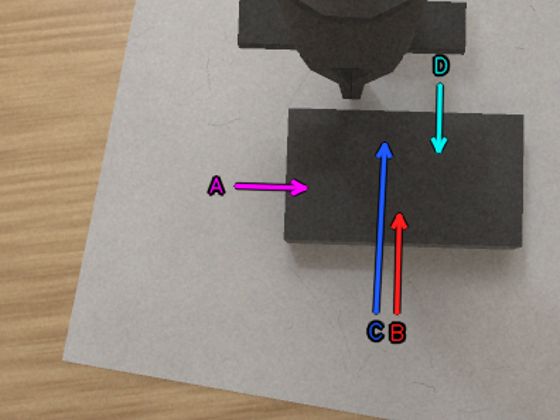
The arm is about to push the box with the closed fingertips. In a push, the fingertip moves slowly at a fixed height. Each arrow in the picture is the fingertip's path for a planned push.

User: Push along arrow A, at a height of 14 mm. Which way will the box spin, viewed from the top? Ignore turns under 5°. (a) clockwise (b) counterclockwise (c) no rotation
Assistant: c
